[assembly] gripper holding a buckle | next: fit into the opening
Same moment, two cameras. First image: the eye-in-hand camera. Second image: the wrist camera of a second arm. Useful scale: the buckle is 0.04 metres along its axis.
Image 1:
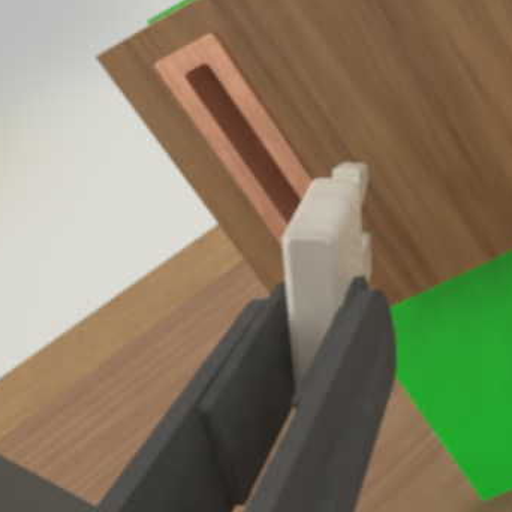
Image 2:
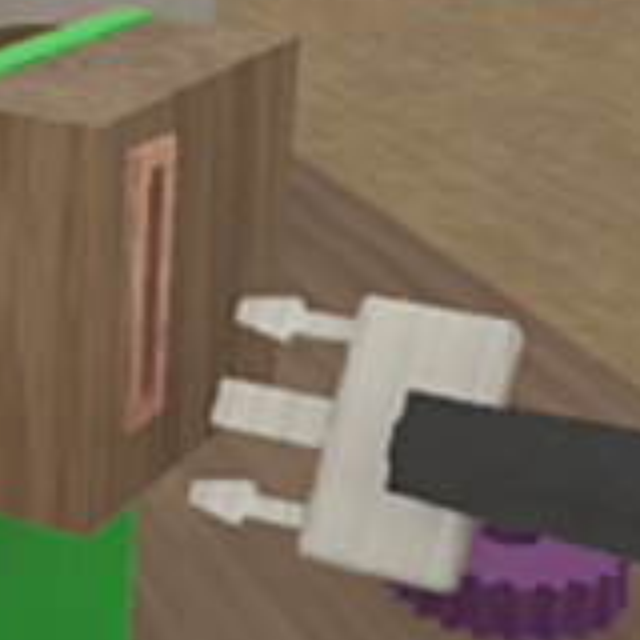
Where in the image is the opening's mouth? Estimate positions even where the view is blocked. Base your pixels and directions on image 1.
[259, 161]
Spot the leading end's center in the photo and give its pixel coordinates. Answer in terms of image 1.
[358, 250]
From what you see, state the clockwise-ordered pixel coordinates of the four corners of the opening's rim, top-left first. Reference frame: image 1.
[182, 74], [207, 61], [329, 241], [307, 252]
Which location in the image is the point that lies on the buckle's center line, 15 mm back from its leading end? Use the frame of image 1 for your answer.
[345, 286]
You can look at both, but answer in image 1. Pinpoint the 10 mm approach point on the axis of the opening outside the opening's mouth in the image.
[243, 181]
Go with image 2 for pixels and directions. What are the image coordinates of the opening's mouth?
[152, 287]
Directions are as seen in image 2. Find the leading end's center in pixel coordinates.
[219, 402]
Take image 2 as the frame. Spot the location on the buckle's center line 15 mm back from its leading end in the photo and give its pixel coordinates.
[315, 423]
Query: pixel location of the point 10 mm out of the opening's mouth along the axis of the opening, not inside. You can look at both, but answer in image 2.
[215, 300]
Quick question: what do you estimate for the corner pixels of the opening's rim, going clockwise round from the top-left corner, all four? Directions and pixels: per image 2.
[149, 170], [165, 162], [154, 396], [139, 407]
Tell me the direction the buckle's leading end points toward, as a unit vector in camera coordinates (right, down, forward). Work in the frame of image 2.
[-0.87, -0.22, 0.45]
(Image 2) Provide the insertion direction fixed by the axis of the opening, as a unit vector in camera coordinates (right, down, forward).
[-0.85, -0.23, 0.48]
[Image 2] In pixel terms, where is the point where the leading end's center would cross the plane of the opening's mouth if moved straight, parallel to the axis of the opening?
[174, 392]
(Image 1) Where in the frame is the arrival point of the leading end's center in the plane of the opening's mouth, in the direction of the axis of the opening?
[366, 233]
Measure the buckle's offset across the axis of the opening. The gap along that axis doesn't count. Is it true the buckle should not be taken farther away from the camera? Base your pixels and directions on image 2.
Yes
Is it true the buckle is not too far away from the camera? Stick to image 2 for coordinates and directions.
No
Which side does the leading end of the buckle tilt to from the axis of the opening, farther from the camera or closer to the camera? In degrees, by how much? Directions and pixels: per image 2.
2° closer
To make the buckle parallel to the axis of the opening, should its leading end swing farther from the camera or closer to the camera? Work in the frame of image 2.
Farther
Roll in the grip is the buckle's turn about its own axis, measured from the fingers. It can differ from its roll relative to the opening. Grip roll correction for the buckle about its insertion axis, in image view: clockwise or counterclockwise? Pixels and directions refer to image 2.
counterclockwise
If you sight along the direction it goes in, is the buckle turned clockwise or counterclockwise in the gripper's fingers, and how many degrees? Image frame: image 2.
Clockwise, 9 degrees
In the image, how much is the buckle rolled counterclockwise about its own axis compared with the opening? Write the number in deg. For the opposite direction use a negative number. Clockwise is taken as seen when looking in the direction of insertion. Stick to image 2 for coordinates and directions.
-30
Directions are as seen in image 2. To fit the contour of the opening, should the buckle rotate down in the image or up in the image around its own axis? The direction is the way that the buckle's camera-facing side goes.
Down
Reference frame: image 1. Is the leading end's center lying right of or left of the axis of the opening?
Right
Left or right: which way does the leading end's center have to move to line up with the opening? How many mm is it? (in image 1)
16.7 mm left
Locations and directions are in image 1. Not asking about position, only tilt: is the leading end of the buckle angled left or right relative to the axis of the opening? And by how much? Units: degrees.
2° left
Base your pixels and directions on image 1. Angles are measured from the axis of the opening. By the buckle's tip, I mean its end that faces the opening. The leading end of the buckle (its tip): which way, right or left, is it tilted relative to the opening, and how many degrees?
Left, 2°
